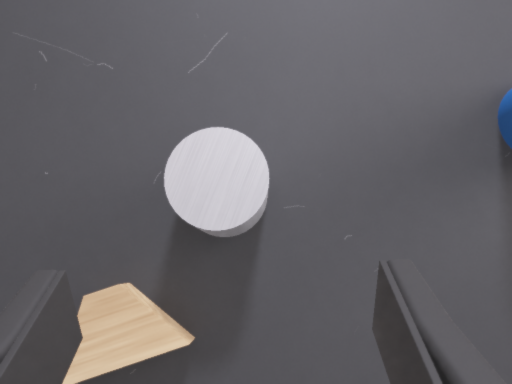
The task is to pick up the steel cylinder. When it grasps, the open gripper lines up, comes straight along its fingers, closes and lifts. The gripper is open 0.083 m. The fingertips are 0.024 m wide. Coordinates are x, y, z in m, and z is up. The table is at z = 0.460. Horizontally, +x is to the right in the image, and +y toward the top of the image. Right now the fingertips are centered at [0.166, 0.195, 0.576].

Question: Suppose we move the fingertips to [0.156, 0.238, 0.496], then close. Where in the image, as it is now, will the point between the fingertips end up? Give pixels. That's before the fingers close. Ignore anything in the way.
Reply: [216, 191]

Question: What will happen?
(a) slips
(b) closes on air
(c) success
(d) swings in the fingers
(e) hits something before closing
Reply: c

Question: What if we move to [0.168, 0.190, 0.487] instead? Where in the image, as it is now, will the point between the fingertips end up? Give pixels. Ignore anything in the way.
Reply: [241, 295]

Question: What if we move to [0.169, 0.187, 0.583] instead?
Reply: [232, 333]
